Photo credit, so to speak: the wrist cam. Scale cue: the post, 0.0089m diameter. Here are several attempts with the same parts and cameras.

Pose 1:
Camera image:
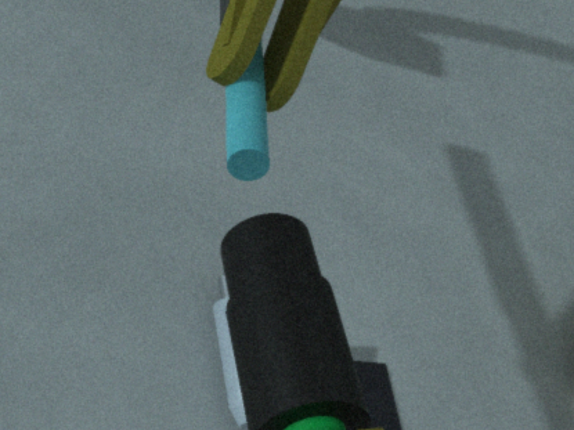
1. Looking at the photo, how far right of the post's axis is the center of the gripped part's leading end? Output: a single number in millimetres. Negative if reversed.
2.7

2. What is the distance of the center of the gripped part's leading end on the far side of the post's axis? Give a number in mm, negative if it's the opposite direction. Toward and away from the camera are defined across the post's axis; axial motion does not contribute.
1.6

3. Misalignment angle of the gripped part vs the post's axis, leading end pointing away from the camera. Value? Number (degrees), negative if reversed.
-2.4

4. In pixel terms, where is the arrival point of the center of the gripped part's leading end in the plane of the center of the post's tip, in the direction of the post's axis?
x=261, y=170

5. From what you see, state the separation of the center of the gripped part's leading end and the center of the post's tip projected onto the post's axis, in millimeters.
20.9 mm

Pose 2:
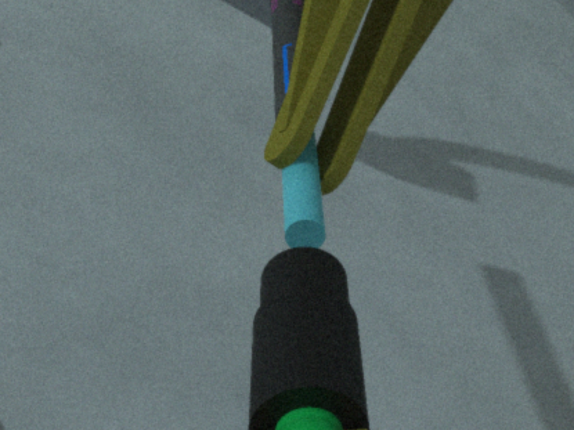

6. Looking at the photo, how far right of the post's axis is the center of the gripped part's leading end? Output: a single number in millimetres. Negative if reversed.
-1.0

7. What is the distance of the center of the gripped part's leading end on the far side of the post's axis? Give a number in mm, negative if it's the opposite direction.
-1.4

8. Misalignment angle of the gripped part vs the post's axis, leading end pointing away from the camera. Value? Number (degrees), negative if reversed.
3.5

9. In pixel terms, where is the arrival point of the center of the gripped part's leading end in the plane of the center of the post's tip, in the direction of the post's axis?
x=300, y=231

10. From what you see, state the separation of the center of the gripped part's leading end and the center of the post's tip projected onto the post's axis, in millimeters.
17.3 mm
